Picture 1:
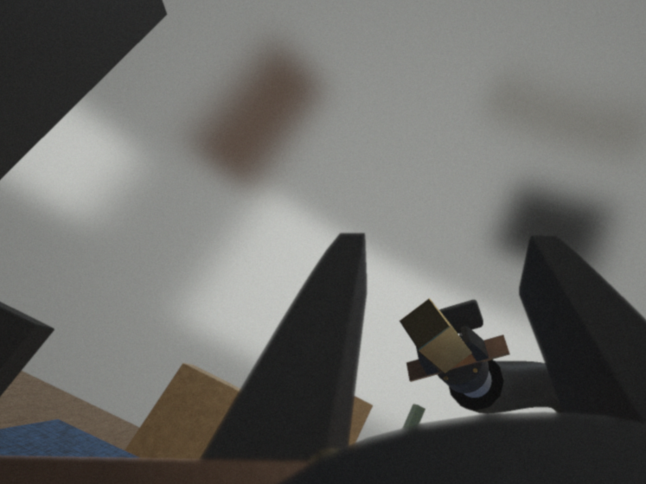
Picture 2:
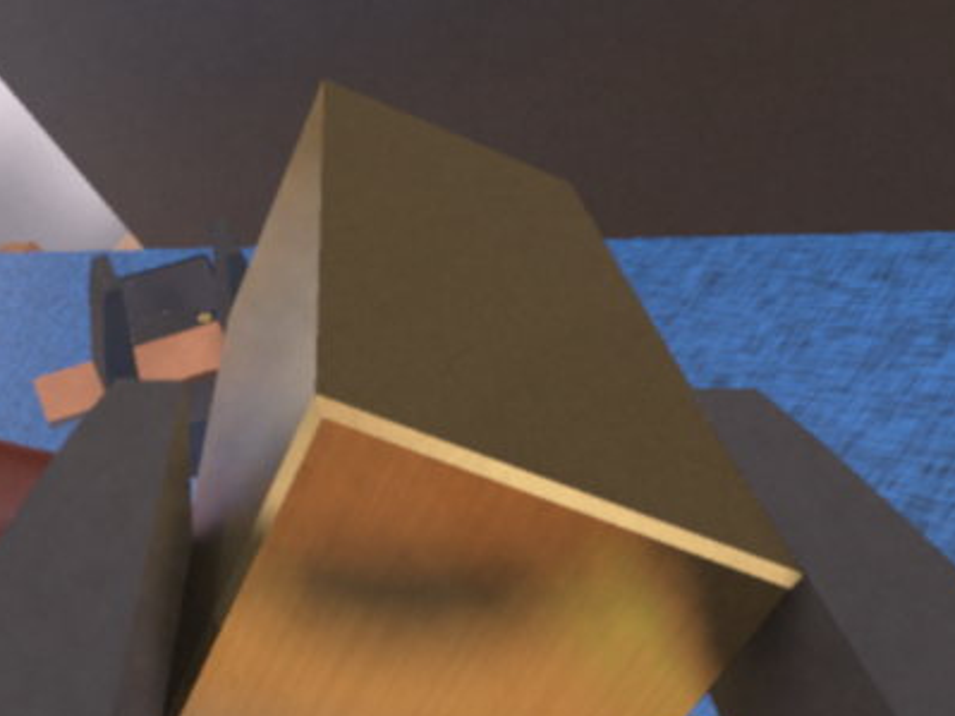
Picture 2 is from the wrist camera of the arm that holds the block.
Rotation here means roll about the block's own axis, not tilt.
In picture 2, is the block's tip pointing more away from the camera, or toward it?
away
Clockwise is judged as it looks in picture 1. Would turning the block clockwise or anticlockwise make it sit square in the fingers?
clockwise
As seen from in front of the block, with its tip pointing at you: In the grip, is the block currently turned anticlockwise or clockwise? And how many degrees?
anticlockwise, 21°
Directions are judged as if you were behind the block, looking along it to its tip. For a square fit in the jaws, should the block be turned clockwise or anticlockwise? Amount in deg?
anticlockwise, 21°
